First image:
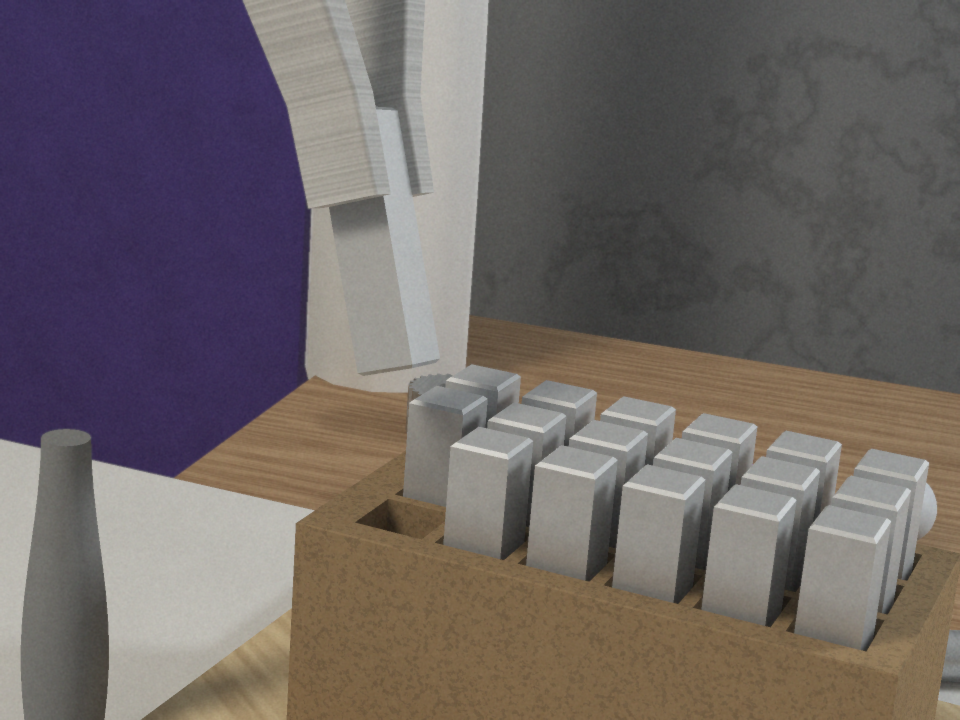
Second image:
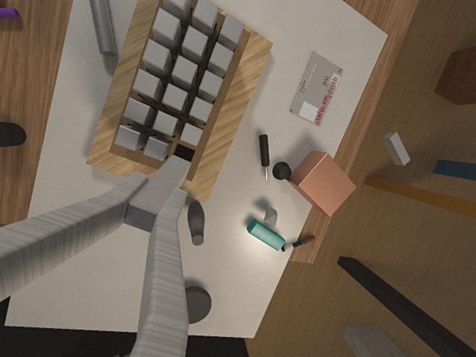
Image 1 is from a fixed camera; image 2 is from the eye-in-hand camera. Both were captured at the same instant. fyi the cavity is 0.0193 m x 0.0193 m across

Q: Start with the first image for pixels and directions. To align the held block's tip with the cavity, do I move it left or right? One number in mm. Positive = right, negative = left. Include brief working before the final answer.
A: Tip at (399, 369), cavity at (404, 518)
Gap along the axis ≈ 40.3 mm
Pushed straight in, it lands at (390, 515)
Its miss has a component of 14.3 px left
Scale that way ≈ 3.83 px/mm
Offset = 14.3 / 3.83 = 3.7 mm
Answer: +3.7

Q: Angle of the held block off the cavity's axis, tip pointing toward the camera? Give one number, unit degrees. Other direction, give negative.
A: +17

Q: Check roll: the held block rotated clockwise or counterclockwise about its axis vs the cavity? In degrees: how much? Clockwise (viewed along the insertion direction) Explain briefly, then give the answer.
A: Across its tip, its midline runs from (376, 373) to (423, 365)
Matched to the cavity, that would run from (376, 373) to (423, 365)
So it's rolled about 0°
Answer: 0°

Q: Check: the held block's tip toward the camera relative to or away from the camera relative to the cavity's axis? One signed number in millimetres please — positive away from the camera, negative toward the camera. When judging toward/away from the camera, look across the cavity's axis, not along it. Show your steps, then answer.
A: Tip at (399, 369), cavity at (404, 518)
Gap along the axis ≈ 40.3 mm
Pushed straight in, it lands at (390, 515)
Its miss has a component of 2.7 px away from the camera
Scale that way ≈ 1.49 px/mm
Offset = 2.7 / 1.49 = 1.8 mm
Answer: +1.8

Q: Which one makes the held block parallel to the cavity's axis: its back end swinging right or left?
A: right
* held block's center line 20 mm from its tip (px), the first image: (386, 292)
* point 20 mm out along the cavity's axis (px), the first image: (409, 447)
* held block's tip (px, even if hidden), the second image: (179, 166)
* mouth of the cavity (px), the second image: (183, 155)
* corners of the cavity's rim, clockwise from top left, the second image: (177, 142), (195, 150), (188, 167), (170, 160)
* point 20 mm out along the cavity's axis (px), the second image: (182, 158)
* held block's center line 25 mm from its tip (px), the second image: (168, 180)
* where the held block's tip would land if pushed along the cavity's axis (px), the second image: (181, 159)

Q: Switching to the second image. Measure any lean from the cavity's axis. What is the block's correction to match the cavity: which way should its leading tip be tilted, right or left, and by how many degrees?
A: Left, 16 degrees

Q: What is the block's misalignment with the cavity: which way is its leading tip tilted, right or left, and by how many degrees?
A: Right, 16 degrees
